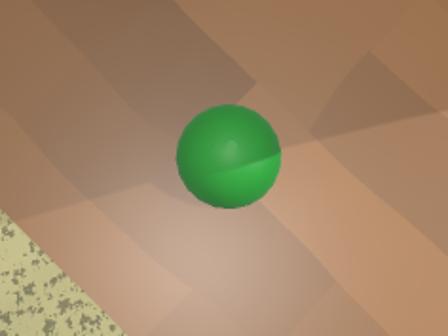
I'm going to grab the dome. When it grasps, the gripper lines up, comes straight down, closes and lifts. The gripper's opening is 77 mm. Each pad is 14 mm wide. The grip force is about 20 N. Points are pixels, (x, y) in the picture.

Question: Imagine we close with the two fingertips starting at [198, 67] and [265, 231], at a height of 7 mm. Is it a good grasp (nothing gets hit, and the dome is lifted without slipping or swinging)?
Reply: Yes.
